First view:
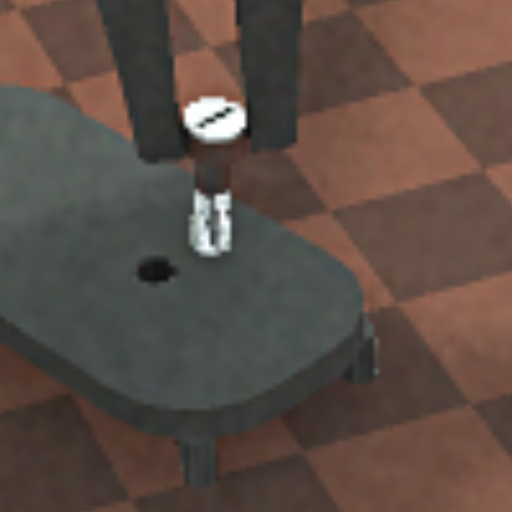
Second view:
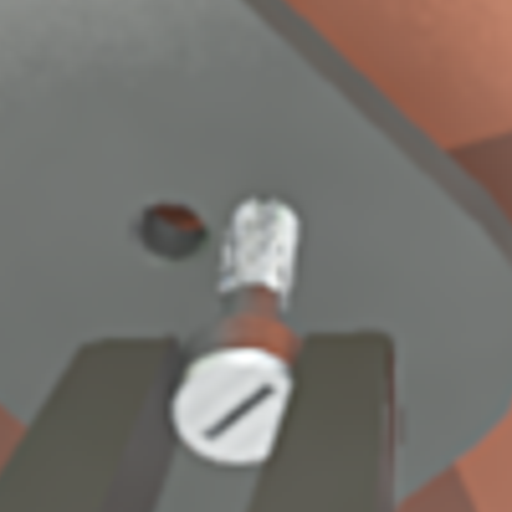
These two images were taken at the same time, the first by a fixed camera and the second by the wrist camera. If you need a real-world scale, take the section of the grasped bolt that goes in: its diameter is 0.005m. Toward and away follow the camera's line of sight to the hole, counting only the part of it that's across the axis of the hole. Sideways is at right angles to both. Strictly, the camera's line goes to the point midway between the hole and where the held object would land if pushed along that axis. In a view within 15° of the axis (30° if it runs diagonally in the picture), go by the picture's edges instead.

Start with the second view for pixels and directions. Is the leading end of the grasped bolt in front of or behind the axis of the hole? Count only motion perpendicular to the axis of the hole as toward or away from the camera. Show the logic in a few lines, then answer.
The second view: tip at (262, 225), hole at (169, 235)
The first view: tip at (209, 244), hole at (155, 268)
Let g be the gap along the axis, d the offset away from the second view's camera, and s the offset to the right in the second view
s ≈ 6.4 mm
In the second view it looks -3.0 mm out along the axis: 0.58 g + 0.81 d - 0.02 s = -3.0
In the first view it looks 2.7 mm out along the axis: 0.81 g - 0.54 d - 0.24 s = 2.7
Solving: g = 1.9 mm, d = -4.9 mm
Answer: In front
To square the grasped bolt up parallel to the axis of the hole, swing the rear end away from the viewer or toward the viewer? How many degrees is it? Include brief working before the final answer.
Tip at (262, 225)
20 mm back along its center line: (241, 393)
If it were straight, that would be at (206, 383)
The difference has a component of 0.0 px toward the viewer
At about 11.73 px/mm, that's 0.0 / 11.73 = 0.0 mm
Its rear end leans asin(0.0 / 20) = 0° that way
Answer: 0°
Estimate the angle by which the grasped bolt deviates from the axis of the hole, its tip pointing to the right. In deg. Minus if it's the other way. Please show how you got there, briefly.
Tip at (262, 225)
20 mm back along its center line: (241, 393)
If it were straight, that would be at (206, 383)
The difference has a component of 36.5 px to the right
At about 14.43 px/mm, that's 36.5 / 14.43 = 2.5 mm
Its rear end leans asin(2.5 / 20) = 7° that way, so its tip points to the left
Answer: -7
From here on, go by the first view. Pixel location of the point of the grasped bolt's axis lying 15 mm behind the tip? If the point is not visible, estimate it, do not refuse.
(213, 158)
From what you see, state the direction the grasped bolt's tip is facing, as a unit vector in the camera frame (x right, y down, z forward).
[0.03, 0.89, 0.46]
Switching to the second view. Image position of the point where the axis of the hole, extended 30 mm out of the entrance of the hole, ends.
(66, 483)
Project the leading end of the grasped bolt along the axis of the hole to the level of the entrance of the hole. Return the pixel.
(267, 212)
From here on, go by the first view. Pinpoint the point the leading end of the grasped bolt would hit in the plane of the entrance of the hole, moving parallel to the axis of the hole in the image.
(210, 256)
